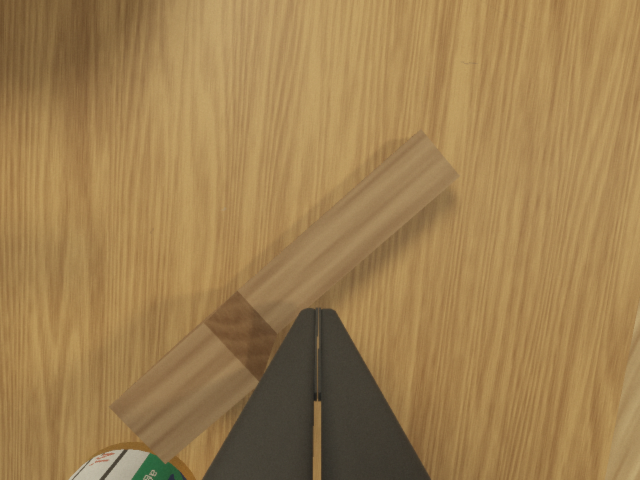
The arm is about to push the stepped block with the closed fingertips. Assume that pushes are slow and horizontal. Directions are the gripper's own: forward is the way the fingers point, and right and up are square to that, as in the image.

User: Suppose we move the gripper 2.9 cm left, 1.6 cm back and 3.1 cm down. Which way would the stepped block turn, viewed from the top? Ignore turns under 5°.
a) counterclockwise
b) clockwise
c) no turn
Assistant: c

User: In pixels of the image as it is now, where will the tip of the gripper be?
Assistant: [241, 400]

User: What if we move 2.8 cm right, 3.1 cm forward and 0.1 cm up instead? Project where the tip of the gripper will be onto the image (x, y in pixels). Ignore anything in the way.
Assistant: [381, 261]

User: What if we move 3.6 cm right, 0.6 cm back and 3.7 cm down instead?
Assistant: [404, 386]

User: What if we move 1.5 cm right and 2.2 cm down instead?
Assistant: [355, 350]
